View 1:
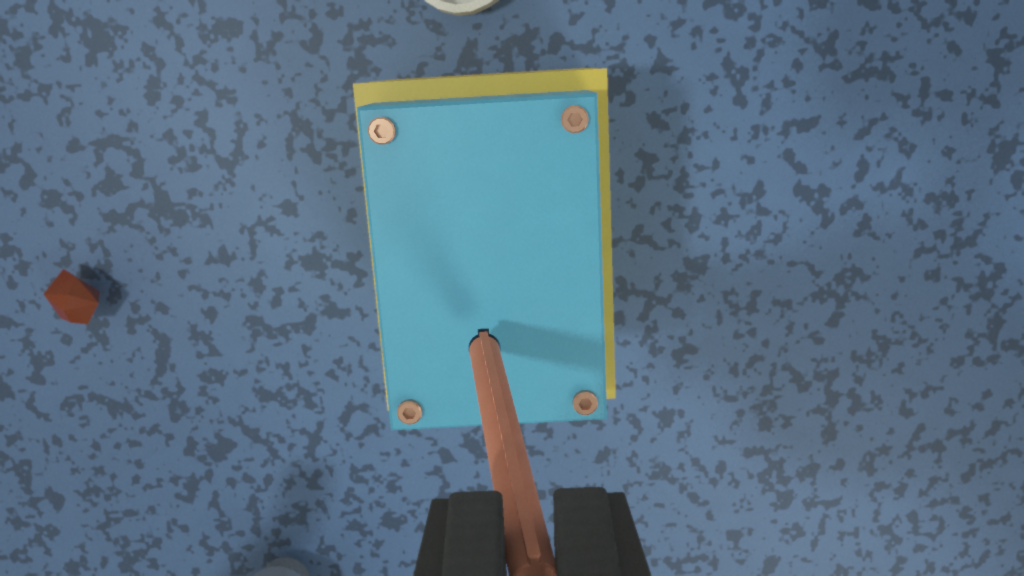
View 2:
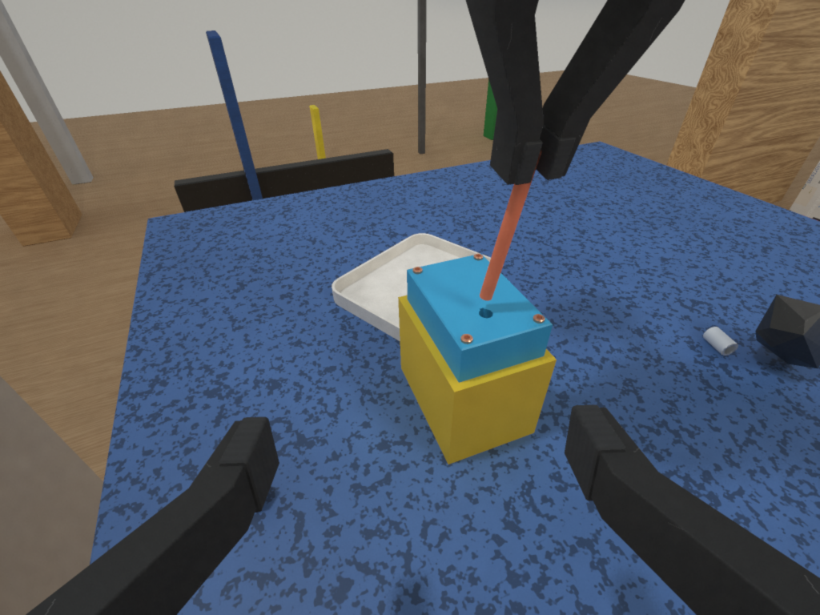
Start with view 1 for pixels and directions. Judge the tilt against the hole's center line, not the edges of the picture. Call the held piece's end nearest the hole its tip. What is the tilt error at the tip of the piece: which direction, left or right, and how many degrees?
Left, 7.6°
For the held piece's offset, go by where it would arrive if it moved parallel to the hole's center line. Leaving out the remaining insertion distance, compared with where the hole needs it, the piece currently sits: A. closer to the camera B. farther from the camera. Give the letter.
A
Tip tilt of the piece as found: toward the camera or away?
As found, the tip is tilted 3.9° toward the camera.
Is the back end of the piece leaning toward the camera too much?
No
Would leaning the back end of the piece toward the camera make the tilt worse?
No
